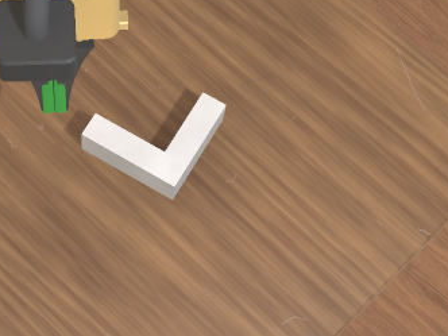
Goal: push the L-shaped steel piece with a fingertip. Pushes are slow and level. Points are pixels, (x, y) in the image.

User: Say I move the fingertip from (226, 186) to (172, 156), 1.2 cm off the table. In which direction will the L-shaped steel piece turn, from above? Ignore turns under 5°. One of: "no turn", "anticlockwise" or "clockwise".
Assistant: no turn
